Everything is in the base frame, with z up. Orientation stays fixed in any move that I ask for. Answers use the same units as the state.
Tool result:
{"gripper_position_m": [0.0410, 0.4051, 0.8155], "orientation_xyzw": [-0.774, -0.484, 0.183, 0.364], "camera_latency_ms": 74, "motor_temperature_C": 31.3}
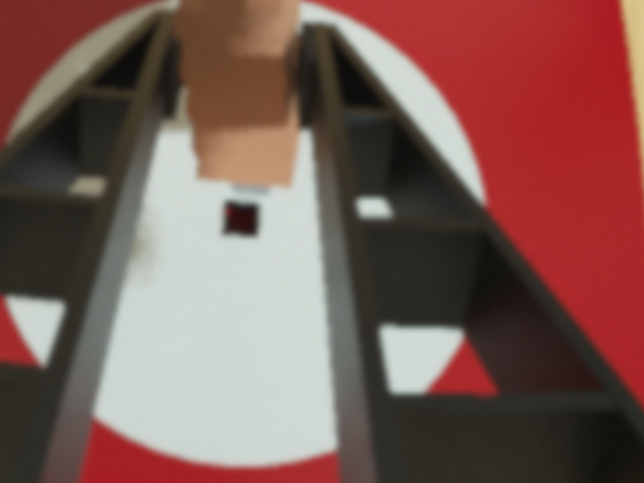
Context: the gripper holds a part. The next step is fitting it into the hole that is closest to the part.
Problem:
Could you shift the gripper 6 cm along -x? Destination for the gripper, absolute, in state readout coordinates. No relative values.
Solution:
[-0.0190, 0.4051, 0.8155]
